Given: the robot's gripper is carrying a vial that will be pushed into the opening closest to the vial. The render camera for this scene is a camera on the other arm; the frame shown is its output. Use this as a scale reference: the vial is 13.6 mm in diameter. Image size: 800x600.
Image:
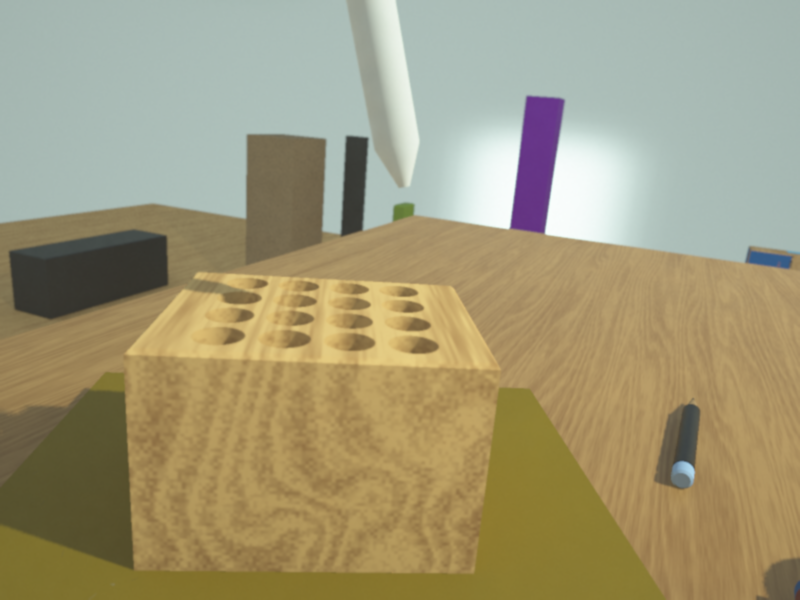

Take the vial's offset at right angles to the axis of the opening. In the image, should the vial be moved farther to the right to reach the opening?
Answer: Yes
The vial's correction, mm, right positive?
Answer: 4.6 mm
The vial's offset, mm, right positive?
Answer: -4.6 mm
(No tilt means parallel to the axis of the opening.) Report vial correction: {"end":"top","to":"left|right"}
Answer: {"end":"top","to":"right"}
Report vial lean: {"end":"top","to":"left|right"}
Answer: {"end":"top","to":"left"}
